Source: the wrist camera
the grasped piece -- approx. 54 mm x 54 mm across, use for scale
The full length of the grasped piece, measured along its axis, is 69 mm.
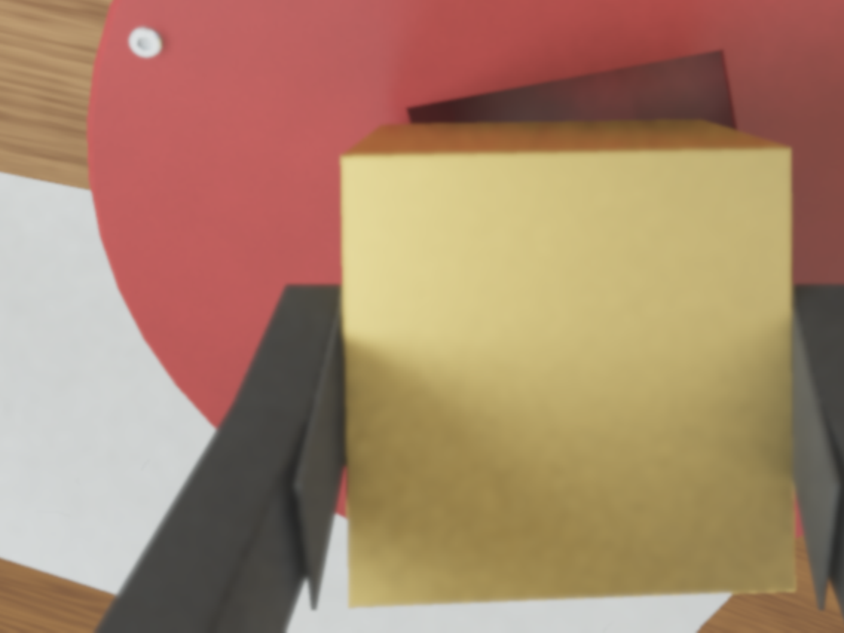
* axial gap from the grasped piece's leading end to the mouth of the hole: 14.5 mm
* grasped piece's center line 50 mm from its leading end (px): (561, 343)
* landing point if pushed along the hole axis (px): (545, 233)

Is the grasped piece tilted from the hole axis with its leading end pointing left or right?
left

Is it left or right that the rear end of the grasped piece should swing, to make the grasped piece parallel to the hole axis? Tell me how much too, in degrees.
left, 4 degrees
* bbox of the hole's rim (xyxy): [405, 49, 769, 359]

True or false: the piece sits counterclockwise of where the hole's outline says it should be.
False.

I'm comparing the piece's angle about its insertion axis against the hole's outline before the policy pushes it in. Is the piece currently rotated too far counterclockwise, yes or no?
No.
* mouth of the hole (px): (594, 213)

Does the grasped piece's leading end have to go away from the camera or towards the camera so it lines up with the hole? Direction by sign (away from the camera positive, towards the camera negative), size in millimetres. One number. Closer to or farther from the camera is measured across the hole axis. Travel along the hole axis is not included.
-4.3

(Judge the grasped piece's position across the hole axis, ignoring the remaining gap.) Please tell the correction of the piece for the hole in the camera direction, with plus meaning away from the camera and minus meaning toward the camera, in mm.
-4.3 mm
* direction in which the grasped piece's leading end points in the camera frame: [-0.06, -0.01, 1.00]

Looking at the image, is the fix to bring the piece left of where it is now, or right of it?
The fix is to bring it right.
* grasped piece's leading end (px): (544, 280)

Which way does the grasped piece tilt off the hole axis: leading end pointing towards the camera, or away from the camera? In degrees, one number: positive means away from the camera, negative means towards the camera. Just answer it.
26
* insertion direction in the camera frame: [0.01, -0.44, 0.90]
